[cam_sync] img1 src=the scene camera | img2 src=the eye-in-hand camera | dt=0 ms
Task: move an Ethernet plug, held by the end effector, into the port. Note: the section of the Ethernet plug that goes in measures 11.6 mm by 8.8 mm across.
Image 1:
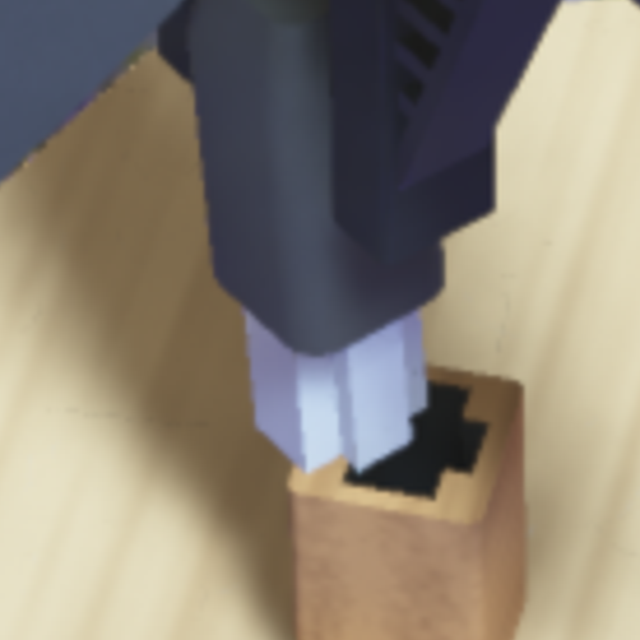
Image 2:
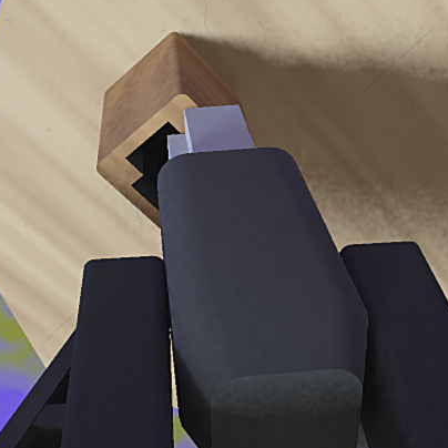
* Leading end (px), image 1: (342, 418)
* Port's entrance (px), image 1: (406, 435)
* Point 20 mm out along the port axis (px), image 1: (401, 250)
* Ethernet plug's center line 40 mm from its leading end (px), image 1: (306, 36)
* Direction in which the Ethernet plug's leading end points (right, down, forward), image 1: [0.14, 0.77, 0.62]
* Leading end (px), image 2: (212, 149)
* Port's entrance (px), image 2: (179, 171)
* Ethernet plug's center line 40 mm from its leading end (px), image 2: (269, 364)
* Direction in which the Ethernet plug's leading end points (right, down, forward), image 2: [-0.08, -0.50, 0.86]
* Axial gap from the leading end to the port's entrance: 0.4 mm
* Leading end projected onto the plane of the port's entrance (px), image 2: (212, 148)
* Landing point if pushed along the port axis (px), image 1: (342, 421)
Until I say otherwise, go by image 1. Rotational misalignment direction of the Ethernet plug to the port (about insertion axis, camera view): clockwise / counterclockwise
clockwise
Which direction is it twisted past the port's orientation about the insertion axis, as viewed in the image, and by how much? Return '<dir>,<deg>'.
clockwise,39
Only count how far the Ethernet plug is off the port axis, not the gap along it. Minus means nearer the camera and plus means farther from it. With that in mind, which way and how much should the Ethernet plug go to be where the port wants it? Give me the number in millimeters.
-1.7 mm
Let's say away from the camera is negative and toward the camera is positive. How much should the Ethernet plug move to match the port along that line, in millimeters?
+1.7 mm
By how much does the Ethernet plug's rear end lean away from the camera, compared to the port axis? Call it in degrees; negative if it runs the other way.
1
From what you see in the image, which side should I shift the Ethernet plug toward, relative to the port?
The right
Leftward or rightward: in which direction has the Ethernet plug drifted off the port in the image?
Leftward
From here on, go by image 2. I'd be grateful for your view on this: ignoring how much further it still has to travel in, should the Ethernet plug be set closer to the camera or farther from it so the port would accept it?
farther
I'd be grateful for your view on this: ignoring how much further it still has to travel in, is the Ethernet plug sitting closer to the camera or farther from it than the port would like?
closer
